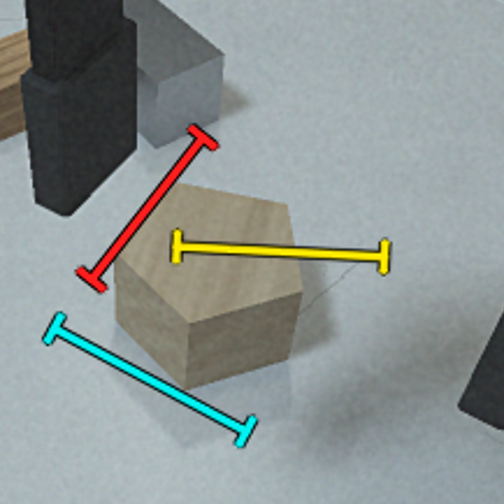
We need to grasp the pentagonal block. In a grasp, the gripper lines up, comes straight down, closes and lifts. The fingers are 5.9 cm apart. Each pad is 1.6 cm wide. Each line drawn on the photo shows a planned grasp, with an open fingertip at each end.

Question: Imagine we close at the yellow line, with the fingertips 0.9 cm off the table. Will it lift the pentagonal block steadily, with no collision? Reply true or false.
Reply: false
